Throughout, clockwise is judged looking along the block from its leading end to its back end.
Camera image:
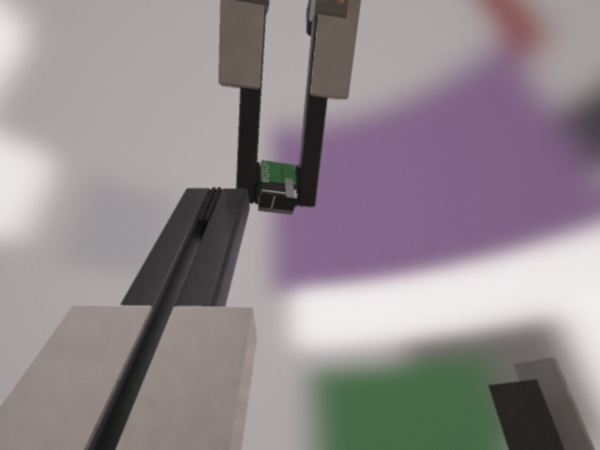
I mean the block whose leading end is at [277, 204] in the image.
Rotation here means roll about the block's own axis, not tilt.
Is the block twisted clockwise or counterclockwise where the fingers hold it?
clockwise
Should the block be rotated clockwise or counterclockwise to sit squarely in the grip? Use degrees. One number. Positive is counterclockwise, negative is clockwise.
5
